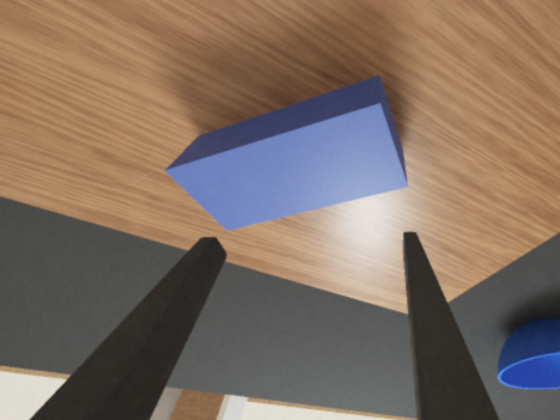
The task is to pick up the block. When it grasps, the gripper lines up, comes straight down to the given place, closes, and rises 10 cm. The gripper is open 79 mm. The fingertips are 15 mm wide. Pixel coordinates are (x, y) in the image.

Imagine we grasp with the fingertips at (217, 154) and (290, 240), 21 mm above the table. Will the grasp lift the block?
No.
